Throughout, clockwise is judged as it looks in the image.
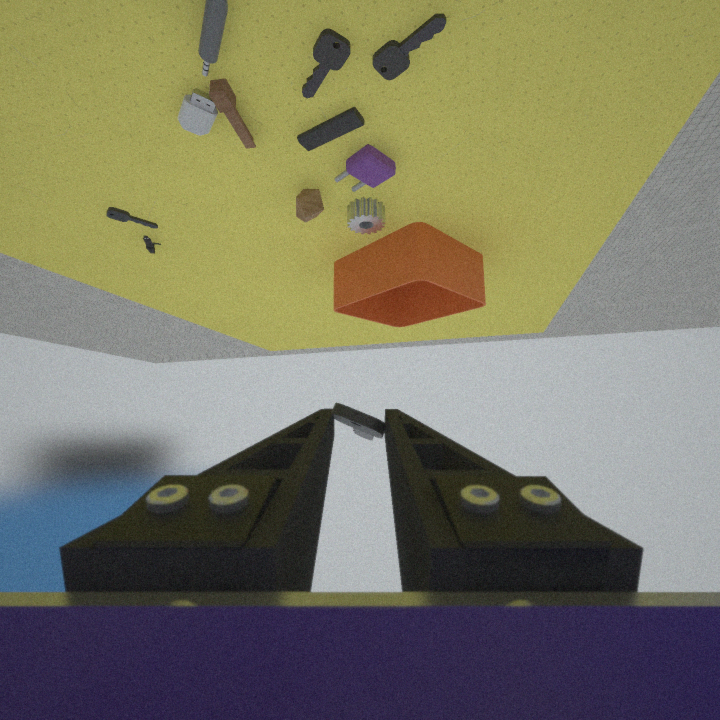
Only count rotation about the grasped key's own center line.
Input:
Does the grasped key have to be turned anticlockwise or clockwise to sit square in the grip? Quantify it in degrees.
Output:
anticlockwise, 23 degrees
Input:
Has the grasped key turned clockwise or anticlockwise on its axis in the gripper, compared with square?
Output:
clockwise
